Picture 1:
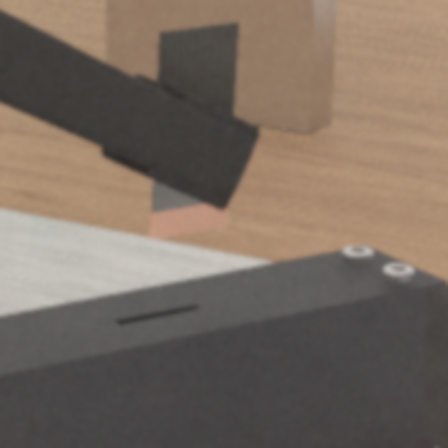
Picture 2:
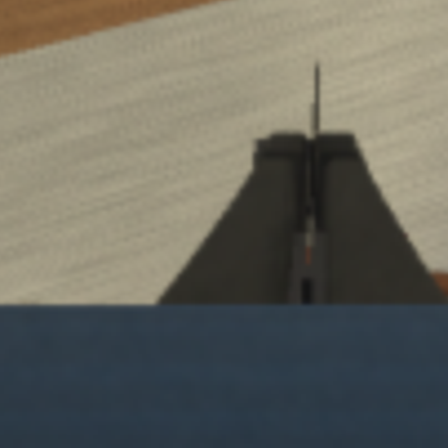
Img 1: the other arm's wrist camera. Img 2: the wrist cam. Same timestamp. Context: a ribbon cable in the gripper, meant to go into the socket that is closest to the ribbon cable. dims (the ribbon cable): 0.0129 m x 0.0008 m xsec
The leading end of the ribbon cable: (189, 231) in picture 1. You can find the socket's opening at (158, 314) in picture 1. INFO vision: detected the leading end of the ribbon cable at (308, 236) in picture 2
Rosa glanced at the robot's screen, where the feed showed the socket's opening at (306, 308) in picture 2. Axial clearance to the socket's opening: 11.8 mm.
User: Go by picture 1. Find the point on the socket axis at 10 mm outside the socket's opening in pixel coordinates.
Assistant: (159, 248)
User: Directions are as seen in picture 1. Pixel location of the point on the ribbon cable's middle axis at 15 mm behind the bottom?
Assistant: (194, 131)
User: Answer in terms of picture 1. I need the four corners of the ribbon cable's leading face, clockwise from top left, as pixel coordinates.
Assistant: (150, 237), (225, 223), (228, 225), (153, 239)
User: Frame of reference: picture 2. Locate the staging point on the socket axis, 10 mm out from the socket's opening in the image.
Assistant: (306, 265)
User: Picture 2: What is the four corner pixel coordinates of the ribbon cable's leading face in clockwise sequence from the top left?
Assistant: (306, 209), (311, 210), (310, 264), (305, 264)
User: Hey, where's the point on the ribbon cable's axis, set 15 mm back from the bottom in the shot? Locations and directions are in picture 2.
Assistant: (312, 165)
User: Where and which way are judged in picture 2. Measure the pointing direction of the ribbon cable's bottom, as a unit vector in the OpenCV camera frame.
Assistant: [-0.06, 0.74, 0.67]
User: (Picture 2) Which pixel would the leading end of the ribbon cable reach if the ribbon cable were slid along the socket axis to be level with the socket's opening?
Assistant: (308, 286)
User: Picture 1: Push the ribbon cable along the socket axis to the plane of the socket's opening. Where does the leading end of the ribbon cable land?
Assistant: (188, 308)
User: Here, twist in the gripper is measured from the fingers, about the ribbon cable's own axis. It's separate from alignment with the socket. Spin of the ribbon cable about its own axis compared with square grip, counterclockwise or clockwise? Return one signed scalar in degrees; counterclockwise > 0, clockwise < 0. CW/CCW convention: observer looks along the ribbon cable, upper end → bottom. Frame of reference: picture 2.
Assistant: 0.0
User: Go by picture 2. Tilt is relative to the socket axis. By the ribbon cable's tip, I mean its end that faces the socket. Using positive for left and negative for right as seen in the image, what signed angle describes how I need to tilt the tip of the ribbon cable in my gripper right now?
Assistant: -3.2°
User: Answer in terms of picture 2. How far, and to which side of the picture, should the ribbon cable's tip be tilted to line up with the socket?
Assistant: 3.2° to the right
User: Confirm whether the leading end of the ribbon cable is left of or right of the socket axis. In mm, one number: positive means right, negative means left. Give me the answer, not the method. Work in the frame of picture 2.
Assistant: 0.4
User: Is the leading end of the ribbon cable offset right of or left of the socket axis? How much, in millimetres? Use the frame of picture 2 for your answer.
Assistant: 0.4 mm right
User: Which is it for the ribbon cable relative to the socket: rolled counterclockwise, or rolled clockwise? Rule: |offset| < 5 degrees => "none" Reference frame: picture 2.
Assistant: none
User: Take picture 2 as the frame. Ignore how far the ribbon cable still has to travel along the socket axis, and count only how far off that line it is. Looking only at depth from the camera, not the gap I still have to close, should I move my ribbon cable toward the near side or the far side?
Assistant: Toward the near side.
